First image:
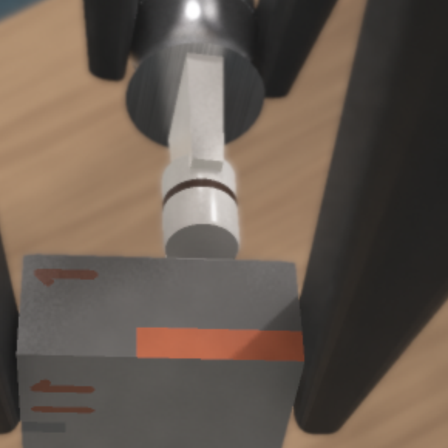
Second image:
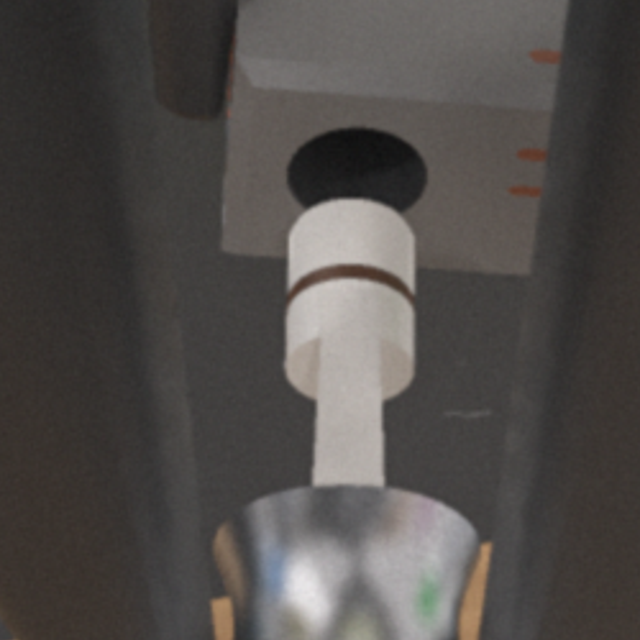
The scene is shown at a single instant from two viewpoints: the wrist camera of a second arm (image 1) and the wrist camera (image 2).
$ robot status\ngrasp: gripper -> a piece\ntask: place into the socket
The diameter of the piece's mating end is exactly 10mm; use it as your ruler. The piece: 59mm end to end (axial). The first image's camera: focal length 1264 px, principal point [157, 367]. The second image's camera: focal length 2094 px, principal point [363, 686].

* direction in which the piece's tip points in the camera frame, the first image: [0.01, 0.79, -0.61]
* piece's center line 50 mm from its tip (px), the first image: [190, 10]
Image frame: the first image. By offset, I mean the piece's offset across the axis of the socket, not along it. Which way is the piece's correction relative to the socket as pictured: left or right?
Left
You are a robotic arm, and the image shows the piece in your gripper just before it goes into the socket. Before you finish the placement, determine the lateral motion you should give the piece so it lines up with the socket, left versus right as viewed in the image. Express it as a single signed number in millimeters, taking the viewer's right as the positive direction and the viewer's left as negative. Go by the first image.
-0.8 mm
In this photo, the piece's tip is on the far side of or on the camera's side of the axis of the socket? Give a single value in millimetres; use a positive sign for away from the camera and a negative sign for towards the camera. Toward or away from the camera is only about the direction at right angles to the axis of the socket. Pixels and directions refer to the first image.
-1.7
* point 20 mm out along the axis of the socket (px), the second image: [356, 370]
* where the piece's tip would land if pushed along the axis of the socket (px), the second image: [351, 162]
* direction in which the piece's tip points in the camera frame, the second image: [0.01, -0.90, 0.43]
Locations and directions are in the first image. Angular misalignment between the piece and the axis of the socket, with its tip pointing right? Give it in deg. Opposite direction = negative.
0
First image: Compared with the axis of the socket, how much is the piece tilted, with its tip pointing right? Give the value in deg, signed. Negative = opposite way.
0
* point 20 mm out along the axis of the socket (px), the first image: [193, 189]
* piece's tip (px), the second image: [351, 236]
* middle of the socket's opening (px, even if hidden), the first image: [197, 306]
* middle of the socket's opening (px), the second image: [357, 177]
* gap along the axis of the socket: 7.9 mm
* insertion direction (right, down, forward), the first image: [0.01, 0.82, -0.57]
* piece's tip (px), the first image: [201, 249]
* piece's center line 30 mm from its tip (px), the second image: [347, 561]
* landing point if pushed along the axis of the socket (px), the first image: [203, 297]
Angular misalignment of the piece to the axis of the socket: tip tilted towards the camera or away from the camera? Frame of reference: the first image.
towards
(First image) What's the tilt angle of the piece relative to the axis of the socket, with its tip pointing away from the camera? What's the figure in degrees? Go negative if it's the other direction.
-3
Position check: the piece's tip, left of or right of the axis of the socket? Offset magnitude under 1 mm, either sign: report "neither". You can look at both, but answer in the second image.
neither
